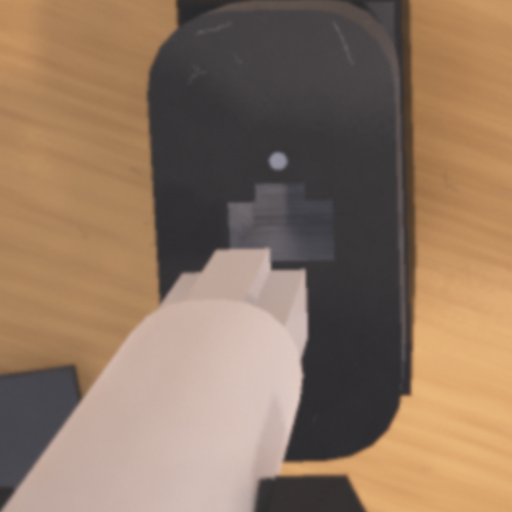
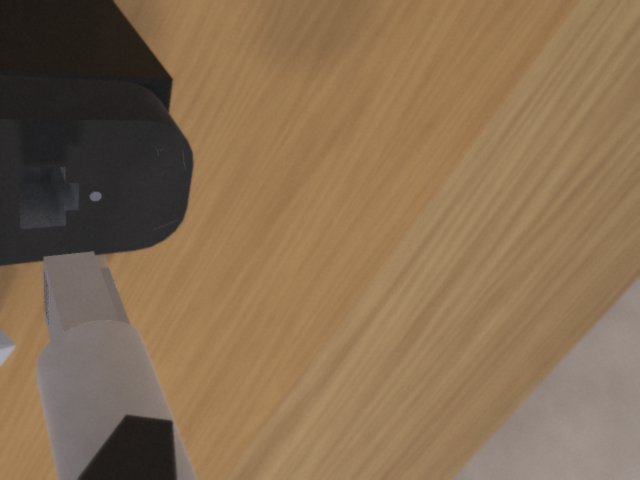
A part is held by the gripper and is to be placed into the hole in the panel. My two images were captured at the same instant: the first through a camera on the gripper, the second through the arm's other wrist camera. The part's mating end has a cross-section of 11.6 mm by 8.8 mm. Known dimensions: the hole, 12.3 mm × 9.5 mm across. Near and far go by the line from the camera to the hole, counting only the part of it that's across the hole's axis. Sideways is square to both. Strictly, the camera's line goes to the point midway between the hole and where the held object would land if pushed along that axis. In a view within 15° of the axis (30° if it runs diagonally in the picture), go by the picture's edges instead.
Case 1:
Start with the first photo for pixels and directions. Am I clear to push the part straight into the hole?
Yes. It's lined up and straight, so guide it straight in.
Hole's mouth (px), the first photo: (281, 231)
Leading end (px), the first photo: (246, 303)
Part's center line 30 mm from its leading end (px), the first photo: (164, 473)
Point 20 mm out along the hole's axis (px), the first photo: (252, 292)
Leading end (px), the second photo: (68, 283)
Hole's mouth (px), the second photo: (42, 198)
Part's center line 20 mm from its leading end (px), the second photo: (99, 388)
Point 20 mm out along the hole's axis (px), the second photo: (64, 271)
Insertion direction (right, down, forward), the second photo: [-0.48, -0.60, 0.64]
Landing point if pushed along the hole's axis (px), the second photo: (42, 198)
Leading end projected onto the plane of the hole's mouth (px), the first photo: (281, 231)
